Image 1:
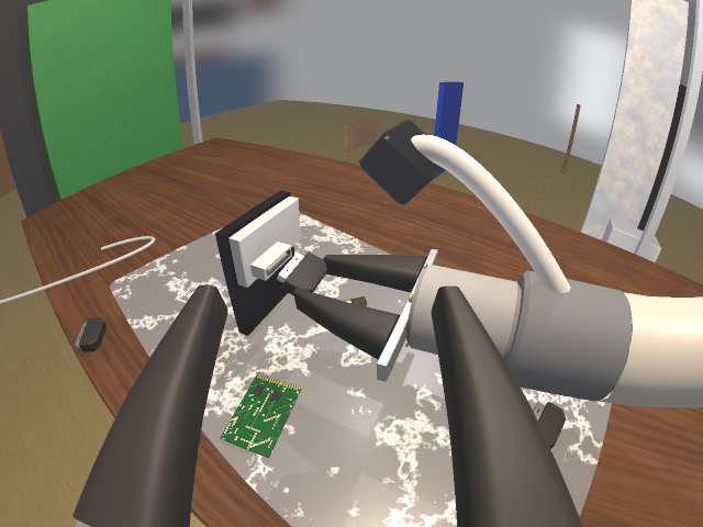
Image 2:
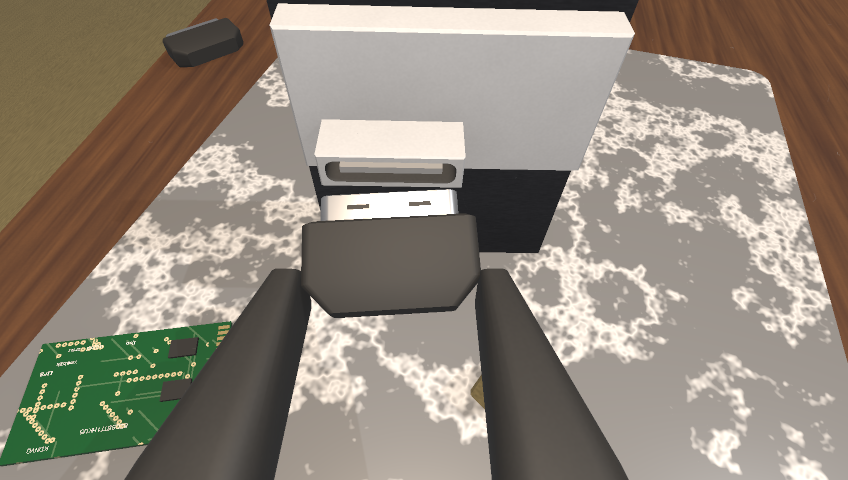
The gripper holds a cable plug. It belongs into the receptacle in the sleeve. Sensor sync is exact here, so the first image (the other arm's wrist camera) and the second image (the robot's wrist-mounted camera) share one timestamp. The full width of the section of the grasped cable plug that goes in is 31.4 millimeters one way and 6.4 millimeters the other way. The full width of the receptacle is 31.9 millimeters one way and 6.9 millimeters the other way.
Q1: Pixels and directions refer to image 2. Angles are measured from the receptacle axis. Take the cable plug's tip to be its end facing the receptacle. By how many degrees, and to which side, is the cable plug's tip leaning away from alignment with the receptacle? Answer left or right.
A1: 5.6 degrees, left
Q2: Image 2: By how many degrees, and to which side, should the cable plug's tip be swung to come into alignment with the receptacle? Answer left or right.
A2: 5.6 degrees, right
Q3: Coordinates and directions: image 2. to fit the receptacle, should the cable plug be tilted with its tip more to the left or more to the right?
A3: right
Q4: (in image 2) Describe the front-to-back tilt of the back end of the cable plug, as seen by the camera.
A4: Leaning away from the camera
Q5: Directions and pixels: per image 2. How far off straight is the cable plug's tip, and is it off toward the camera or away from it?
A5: 18.6°, toward the camera
